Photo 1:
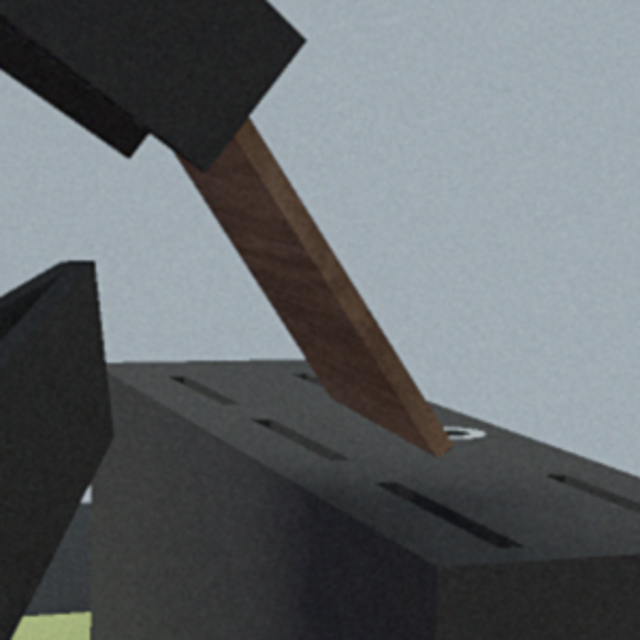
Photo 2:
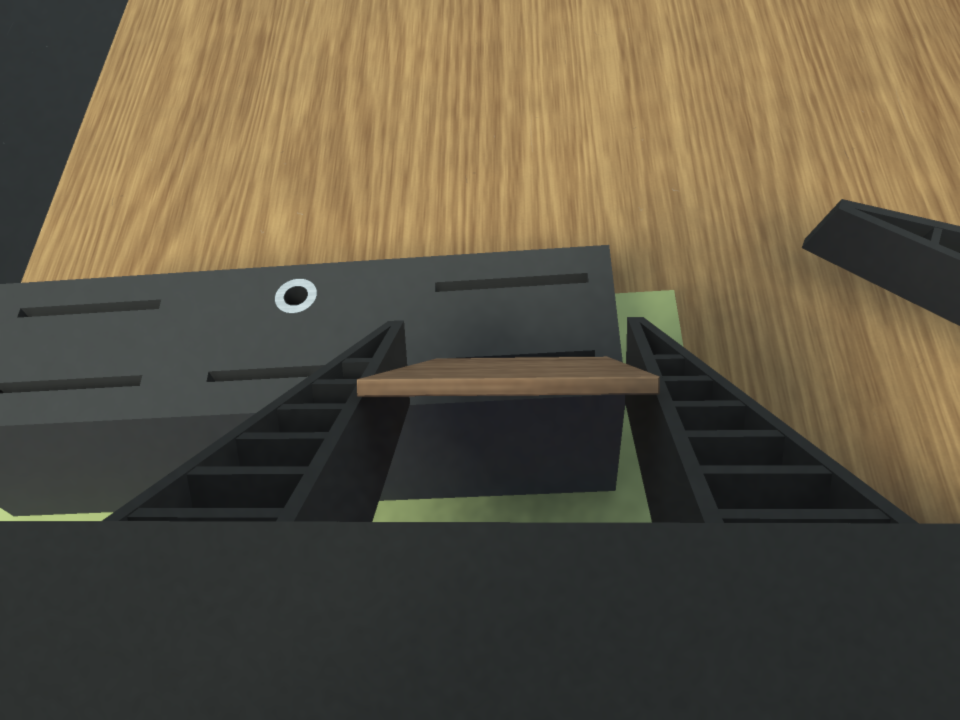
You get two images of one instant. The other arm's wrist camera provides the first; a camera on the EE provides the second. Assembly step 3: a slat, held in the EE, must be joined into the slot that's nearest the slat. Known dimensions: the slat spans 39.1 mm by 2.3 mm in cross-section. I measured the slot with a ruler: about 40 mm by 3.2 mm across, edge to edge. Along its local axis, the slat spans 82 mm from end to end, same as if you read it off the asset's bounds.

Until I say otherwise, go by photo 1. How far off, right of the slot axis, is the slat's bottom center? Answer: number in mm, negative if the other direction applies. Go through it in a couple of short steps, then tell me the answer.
Bottom at (387, 421), slot at (442, 512)
Gap along the axis ≈ 11.3 mm
Pushed straight in, it lands at (385, 518)
Its miss has a component of 57.2 px left
Scale that way ≈ 8.64 px/mm
Offset = 57.2 / 8.64 = 6.6 mm
Answer: -6.6

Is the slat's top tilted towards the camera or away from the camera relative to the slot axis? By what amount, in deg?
towards, 14°

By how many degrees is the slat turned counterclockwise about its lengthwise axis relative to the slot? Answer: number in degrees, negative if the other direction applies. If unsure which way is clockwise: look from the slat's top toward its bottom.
-2

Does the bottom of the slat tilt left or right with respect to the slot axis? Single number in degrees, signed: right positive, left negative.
32

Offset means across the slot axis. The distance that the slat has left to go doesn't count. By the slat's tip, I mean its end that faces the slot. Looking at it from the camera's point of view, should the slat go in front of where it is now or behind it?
behind

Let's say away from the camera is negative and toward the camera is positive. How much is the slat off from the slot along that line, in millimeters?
+4.9 mm
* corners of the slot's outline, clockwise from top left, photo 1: (372, 482), (396, 481), (526, 546), (499, 548)
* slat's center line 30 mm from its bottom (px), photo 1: (247, 199)
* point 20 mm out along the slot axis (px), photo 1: (447, 342)
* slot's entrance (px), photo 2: (513, 360)
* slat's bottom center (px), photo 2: (520, 362)
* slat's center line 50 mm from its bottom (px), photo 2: (514, 373)
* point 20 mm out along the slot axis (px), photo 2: (508, 312)
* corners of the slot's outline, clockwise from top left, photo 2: (432, 359), (595, 350), (596, 361), (432, 369)
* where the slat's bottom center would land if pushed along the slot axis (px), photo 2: (523, 387)
